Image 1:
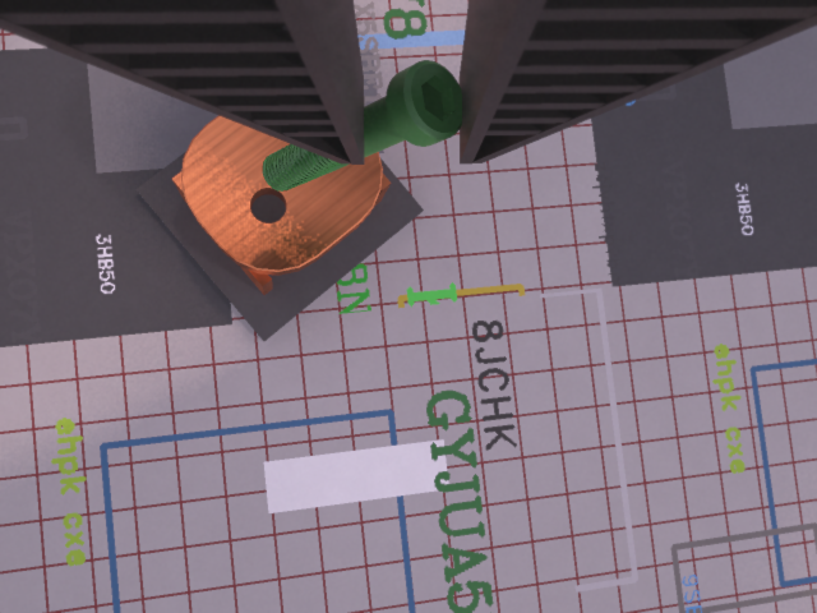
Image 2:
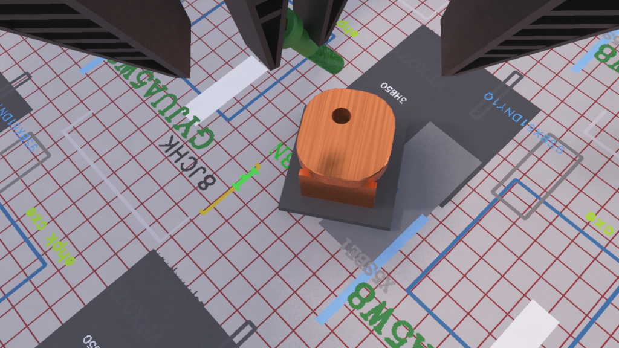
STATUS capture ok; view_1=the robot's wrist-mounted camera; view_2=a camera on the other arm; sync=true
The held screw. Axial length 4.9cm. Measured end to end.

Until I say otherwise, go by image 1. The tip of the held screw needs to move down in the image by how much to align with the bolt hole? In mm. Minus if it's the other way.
-1.3
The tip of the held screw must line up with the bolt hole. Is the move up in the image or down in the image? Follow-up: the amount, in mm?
up, 1.3 mm
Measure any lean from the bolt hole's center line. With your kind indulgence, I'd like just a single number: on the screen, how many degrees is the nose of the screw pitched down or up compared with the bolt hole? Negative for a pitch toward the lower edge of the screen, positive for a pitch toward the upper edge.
-2°
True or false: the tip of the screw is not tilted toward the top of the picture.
True
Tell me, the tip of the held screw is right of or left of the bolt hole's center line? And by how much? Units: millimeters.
right, 2.6 mm
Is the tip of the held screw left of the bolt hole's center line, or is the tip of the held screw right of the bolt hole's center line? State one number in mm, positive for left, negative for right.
-2.6
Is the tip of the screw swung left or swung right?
It's swung left.
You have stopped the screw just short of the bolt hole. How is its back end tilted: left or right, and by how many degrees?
Right, 30°
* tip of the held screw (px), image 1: (278, 172)
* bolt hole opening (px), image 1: (268, 205)
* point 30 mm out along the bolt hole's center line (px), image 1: (266, 176)
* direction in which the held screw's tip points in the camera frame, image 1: [-0.62, 0.11, 0.78]
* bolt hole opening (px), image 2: (341, 115)
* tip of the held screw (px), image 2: (335, 64)
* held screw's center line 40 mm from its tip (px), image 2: (290, 33)
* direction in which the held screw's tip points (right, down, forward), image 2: [0.40, 0.08, 0.91]
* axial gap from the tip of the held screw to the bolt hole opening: 38.9 mm
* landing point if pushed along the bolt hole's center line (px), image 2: (335, 117)
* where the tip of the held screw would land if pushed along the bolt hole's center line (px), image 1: (279, 211)
